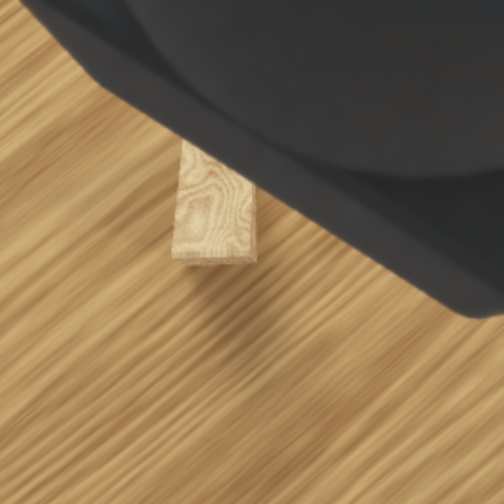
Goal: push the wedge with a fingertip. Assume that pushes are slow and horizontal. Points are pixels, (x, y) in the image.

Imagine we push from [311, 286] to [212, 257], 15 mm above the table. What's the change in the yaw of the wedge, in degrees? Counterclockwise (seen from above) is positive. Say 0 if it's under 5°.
-39

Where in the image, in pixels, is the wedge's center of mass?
[217, 215]
